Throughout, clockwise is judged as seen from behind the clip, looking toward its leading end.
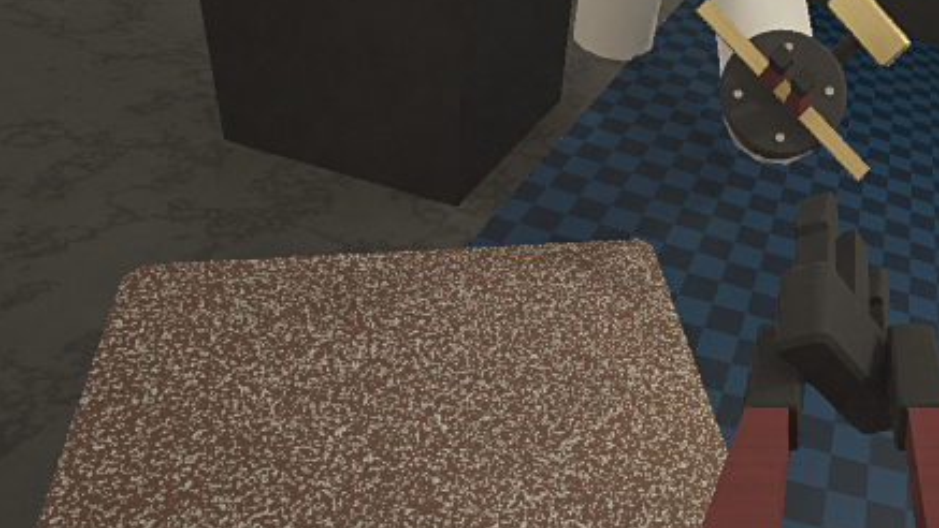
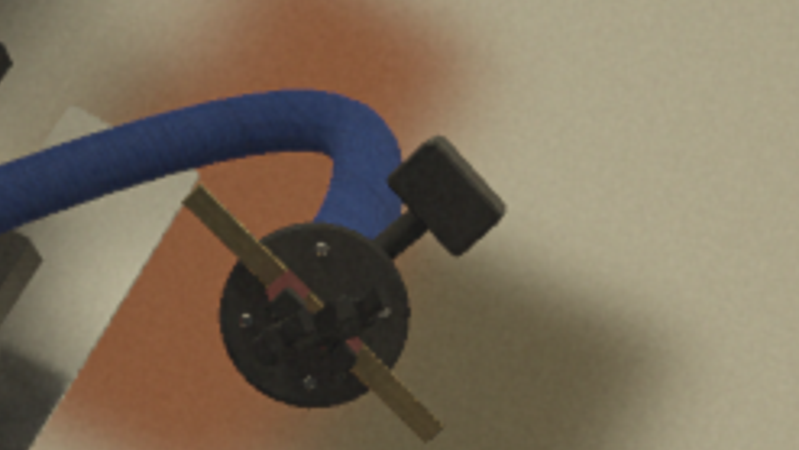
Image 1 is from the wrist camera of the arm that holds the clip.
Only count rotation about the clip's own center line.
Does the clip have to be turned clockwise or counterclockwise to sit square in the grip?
Clockwise
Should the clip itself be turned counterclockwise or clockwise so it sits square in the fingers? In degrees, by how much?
Clockwise, 25°
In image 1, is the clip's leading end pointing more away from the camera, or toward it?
Away
